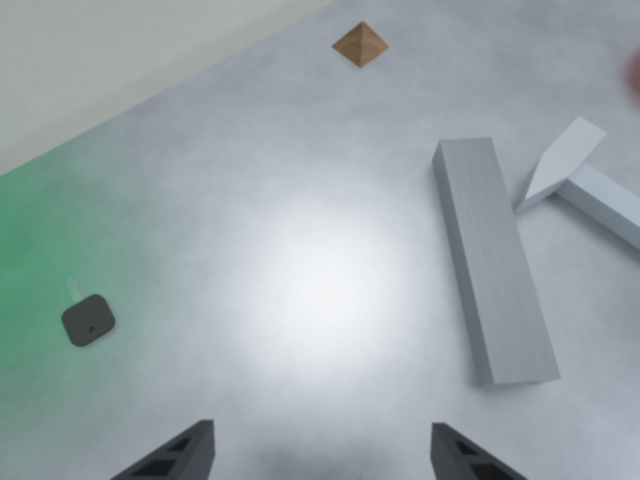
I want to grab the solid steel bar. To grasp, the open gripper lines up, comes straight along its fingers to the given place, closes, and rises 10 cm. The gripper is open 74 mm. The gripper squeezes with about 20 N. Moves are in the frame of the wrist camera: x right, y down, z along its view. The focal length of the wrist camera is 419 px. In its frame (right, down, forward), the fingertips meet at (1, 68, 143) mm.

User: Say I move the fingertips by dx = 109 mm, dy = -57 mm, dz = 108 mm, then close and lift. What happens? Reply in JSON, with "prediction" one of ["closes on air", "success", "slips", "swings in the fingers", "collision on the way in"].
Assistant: {"prediction": "closes on air"}

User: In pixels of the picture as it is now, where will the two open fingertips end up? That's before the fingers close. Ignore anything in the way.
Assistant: (440, 257) and (564, 258)

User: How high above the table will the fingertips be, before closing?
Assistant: 33 mm
